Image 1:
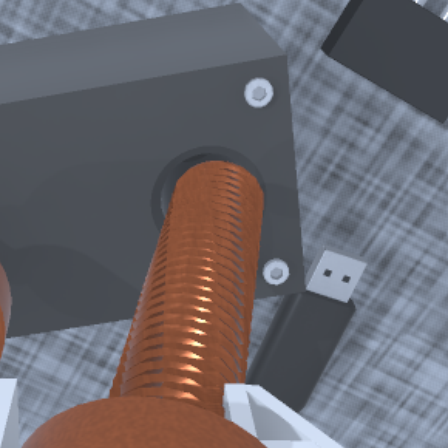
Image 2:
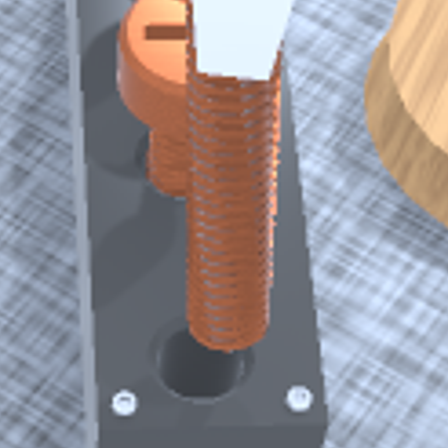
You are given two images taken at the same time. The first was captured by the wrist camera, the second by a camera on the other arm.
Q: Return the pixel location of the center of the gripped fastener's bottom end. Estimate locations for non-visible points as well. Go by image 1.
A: (217, 201)

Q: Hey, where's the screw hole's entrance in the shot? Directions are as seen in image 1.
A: (208, 202)

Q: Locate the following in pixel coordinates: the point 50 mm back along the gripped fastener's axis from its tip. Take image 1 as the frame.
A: (181, 372)

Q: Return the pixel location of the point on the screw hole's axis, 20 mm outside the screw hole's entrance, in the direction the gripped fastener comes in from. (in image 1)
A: (221, 244)

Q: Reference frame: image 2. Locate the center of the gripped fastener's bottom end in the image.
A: (228, 324)

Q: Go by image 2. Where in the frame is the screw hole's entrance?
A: (200, 357)

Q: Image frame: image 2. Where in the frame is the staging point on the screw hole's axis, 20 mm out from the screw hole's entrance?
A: (209, 294)

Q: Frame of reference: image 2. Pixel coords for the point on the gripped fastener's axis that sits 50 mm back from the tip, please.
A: (232, 95)

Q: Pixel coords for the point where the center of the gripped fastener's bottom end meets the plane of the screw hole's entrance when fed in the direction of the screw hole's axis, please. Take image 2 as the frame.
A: (222, 360)

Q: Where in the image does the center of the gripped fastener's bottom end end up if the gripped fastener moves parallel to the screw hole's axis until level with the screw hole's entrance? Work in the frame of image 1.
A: (210, 179)

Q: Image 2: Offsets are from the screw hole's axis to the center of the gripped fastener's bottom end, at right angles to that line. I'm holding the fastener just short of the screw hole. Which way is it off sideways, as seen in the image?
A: Right.

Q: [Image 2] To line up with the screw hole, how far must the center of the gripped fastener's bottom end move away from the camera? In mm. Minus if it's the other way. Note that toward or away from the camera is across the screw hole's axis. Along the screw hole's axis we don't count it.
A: 0.0

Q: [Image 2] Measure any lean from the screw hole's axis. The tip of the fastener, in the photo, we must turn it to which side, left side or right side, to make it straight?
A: left

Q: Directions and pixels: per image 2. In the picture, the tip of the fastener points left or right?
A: right

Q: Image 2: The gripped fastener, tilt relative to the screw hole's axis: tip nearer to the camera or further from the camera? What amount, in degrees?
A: Nearer, 11°

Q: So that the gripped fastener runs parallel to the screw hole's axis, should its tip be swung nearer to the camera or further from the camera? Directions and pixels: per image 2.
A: Further

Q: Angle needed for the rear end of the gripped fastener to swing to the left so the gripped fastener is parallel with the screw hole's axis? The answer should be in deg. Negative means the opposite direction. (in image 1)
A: -12

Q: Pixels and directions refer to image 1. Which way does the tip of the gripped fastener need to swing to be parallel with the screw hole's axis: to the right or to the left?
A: Left
